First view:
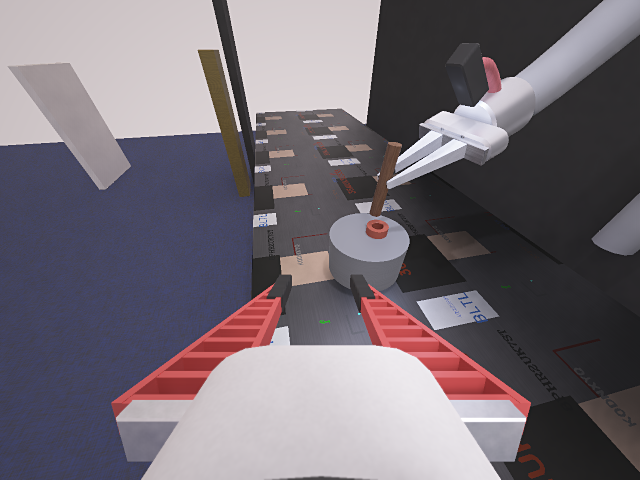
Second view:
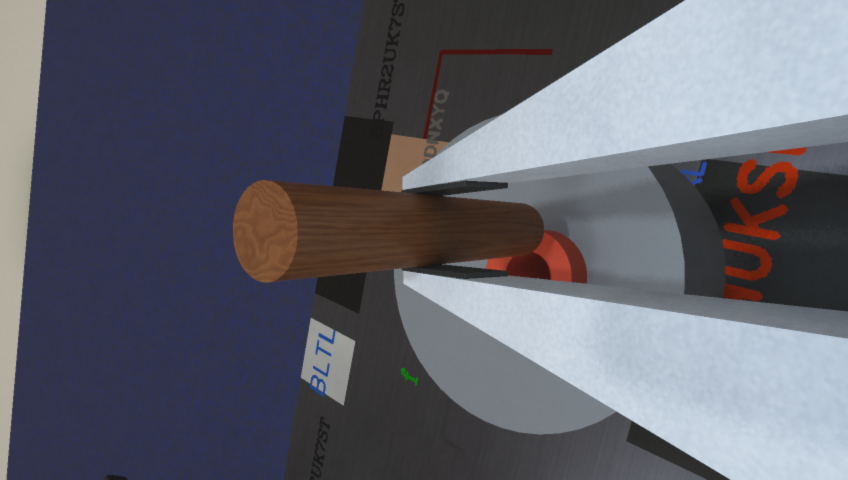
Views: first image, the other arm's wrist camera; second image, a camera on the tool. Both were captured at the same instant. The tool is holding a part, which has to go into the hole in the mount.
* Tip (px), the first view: (374, 213)
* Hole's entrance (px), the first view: (377, 225)
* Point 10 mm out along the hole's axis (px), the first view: (378, 220)
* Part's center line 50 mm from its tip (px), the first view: (383, 182)
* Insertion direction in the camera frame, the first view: [0.01, 0.73, 0.69]
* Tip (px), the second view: (519, 229)
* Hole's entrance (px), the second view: (526, 276)
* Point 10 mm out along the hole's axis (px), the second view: (511, 277)
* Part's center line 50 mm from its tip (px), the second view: (430, 230)
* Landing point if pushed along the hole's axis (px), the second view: (535, 230)
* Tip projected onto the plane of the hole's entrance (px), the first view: (373, 219)
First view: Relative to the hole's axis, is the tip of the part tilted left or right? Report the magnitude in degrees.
Left, 4.7 degrees
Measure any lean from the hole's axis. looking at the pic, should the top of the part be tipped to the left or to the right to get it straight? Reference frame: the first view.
left
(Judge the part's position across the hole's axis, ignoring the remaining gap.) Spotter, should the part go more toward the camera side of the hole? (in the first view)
Yes
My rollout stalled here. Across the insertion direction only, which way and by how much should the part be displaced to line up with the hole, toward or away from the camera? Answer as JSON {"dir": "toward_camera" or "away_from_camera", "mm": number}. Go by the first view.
{"dir": "toward_camera", "mm": 13.8}
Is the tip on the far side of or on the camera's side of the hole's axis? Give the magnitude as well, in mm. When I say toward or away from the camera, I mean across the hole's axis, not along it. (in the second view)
Camera's side, 3.6 mm
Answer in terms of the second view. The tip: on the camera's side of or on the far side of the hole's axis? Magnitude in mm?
Camera's side, 3.6 mm
